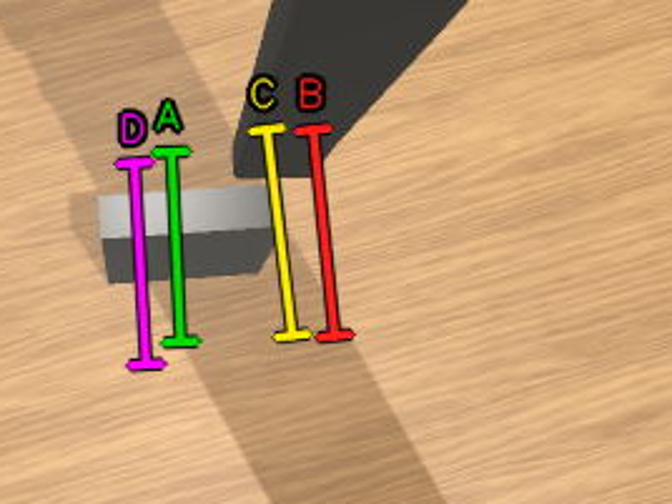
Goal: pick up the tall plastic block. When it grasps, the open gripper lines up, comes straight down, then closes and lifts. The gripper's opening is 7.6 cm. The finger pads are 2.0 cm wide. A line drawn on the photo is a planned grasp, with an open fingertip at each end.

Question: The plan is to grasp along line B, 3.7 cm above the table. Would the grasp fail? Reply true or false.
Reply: true
